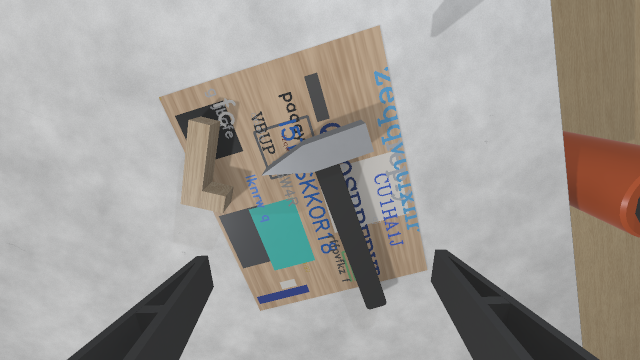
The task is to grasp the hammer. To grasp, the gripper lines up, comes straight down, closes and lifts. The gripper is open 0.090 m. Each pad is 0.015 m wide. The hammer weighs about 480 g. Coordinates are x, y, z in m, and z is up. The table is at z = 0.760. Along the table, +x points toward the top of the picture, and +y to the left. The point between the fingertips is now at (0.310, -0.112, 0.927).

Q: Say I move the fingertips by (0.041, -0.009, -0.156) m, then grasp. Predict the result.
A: It slips out as the fingers close.

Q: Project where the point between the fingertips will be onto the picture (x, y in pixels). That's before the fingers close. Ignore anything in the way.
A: (328, 119)

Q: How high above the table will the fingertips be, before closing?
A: 0.011 m
